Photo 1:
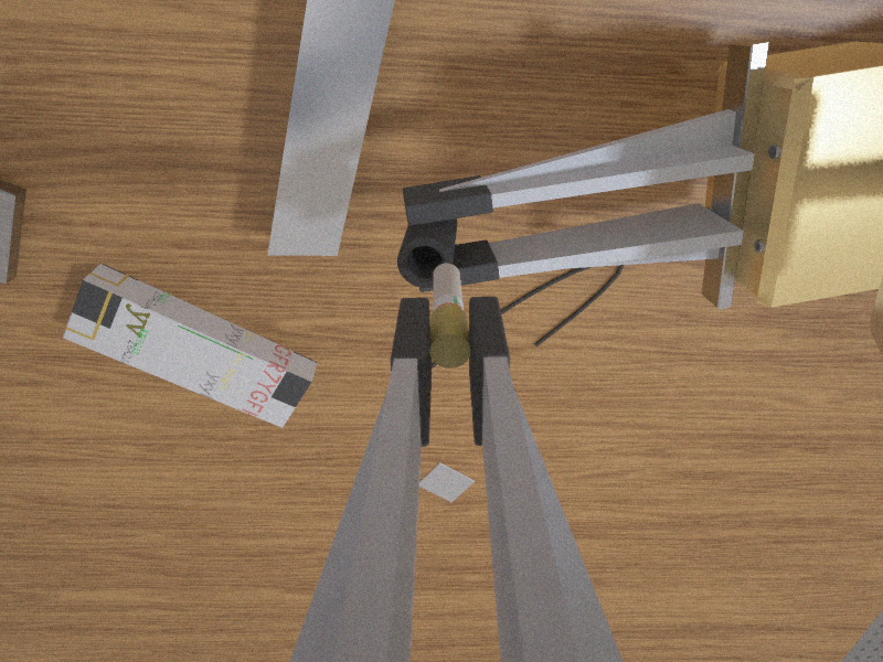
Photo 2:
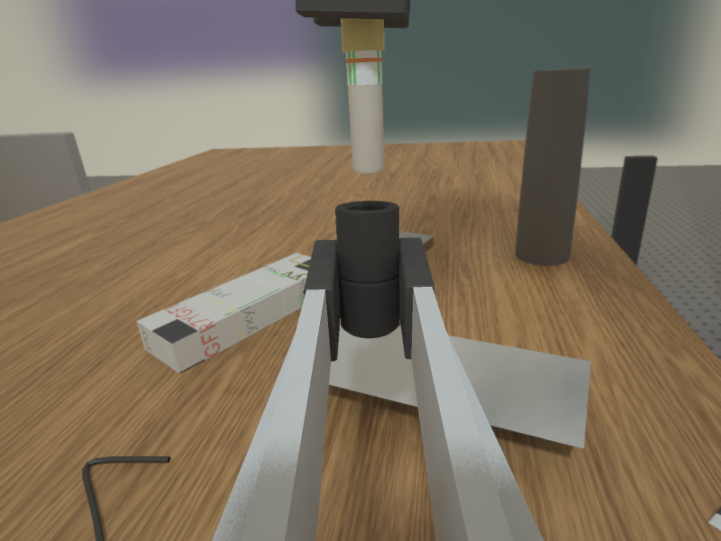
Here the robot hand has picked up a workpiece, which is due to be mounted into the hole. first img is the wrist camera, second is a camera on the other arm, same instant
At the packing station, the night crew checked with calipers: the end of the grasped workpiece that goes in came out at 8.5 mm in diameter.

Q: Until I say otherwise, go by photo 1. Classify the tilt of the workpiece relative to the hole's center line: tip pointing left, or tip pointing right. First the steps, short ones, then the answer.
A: Tip at (446, 274)
30 mm back along its center line: (448, 323)
If it were straight, that would be at (439, 323)
The difference has a component of 9.4 px right
At about 3.73 px/mm, that's 9.4 / 3.73 = 2.5 mm
Its rear end leans asin(2.5 / 30) = 5° that way, so its tip points left
Final answer: Left
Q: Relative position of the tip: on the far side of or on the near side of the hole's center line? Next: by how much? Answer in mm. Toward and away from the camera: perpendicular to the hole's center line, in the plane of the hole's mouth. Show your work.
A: Photo 1: tip at (446, 274), hole at (424, 263)
Photo 2: tip at (368, 170), hole at (367, 205)
Let g be the gap along the axis, d the offset away from photo 1's camera, and s the offset to the right in photo 1
s ≈ 7.5 mm
In photo 1 it looks 1.6 mm out along the axis: 0.43 g + 0.9 d - 0.04 s = 1.6
In photo 2 it looks 9.4 mm out along the axis: 0.98 g + 0.06 d - 0.17 s = 9.4
Solving: g = 11.1 mm, d = -3.2 mm
Final answer: 3.2 mm to the near side
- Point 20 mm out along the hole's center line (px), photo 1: (418, 291)
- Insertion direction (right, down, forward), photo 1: [0.05, -0.51, 0.86]
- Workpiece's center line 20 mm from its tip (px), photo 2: (365, 89)
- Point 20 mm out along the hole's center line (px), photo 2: (365, 134)
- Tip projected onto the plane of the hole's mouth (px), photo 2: (369, 211)
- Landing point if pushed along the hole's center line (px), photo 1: (448, 259)
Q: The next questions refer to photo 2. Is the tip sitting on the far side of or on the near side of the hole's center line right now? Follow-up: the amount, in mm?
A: 8.1 mm to the near side
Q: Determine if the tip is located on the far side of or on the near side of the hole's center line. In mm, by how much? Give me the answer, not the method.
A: 8.1 mm to the near side
